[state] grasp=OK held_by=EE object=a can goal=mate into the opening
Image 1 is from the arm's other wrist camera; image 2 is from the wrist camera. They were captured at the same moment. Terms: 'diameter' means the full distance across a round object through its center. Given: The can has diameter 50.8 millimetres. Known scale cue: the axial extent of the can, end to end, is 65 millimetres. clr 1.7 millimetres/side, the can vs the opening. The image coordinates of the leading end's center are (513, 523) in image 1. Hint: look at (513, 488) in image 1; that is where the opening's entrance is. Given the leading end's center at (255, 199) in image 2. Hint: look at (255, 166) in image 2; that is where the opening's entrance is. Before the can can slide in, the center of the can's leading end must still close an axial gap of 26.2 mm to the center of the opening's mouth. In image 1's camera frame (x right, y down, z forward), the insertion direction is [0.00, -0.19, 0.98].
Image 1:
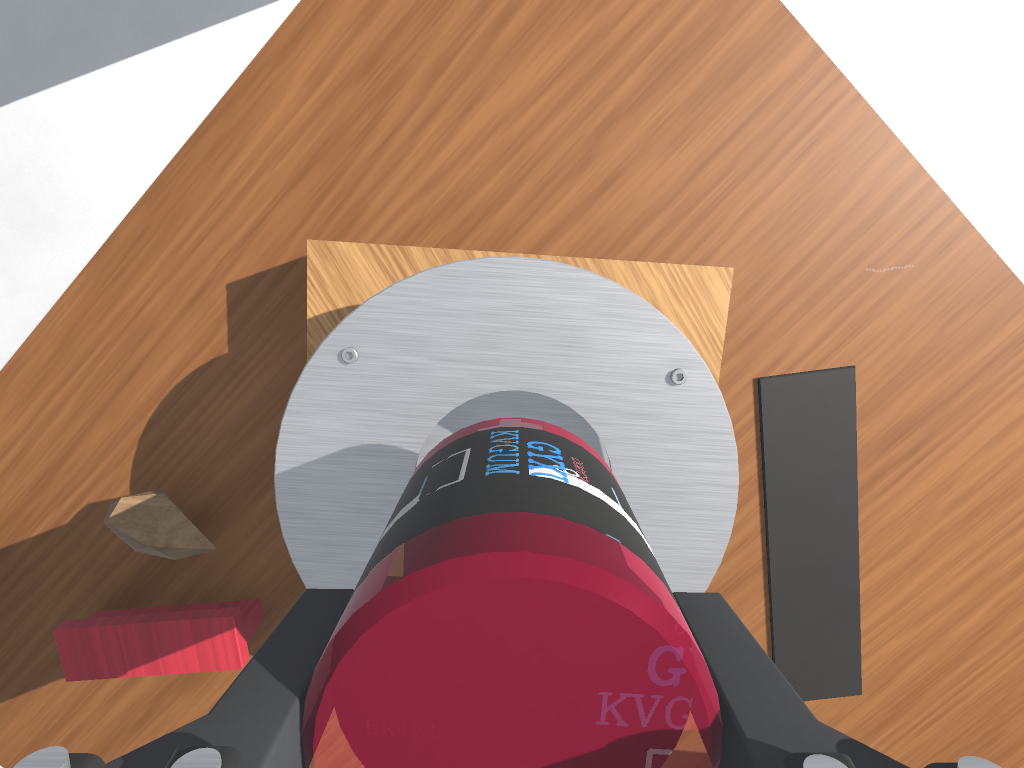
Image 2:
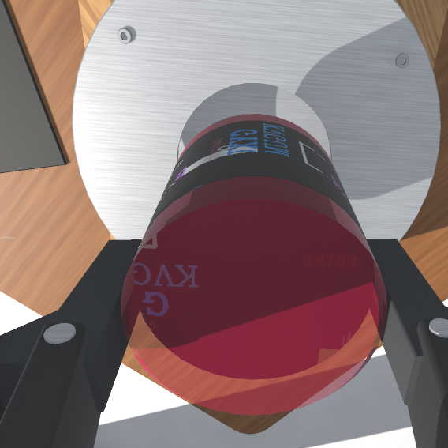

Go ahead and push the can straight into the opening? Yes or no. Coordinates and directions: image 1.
No. Move the can 1.6 mm to the far side. Then guide it straight in.
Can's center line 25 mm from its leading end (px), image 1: (512, 581)
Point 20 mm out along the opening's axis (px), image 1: (512, 519)
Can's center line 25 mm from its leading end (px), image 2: (255, 235)
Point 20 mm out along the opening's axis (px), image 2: (255, 186)
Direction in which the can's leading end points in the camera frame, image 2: [-0.05, -0.55, 0.83]
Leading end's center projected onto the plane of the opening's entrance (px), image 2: (255, 170)
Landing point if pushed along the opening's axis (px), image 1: (513, 482)
